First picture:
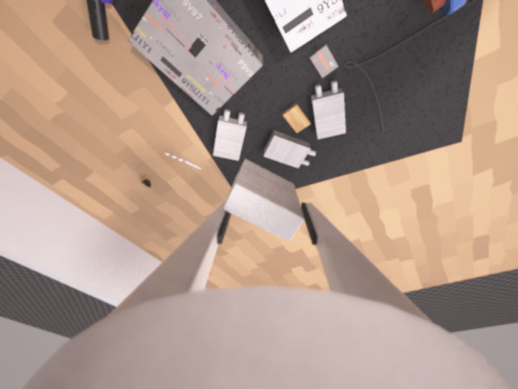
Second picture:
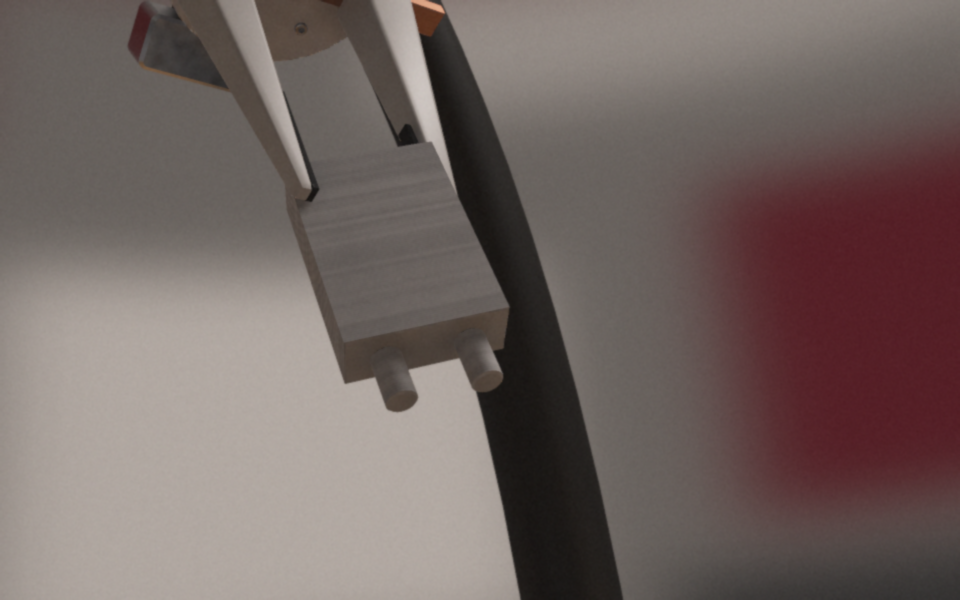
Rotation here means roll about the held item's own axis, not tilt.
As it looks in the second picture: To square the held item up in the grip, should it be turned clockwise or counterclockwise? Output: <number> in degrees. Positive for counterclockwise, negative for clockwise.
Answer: -27.9

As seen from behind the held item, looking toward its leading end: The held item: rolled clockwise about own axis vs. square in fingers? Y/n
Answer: Yes

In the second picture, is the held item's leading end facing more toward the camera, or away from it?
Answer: Toward
